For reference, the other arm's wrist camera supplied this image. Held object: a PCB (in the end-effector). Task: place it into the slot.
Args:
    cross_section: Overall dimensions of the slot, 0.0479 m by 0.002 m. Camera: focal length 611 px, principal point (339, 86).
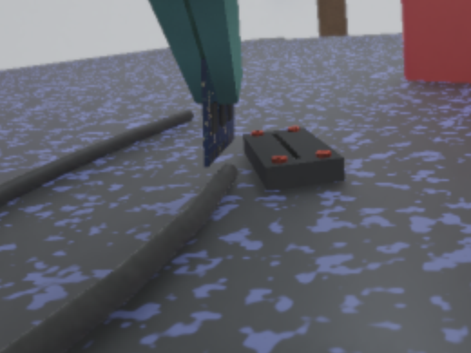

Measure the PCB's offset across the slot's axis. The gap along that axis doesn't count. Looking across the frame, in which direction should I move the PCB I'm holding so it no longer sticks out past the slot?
To the right.
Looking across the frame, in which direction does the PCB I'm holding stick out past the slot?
To the left.
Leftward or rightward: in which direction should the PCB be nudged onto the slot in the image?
Rightward
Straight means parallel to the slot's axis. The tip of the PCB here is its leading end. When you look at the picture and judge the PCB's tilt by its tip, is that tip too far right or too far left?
The tip is too far left.
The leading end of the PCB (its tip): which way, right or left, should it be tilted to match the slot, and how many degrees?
Right, 3°
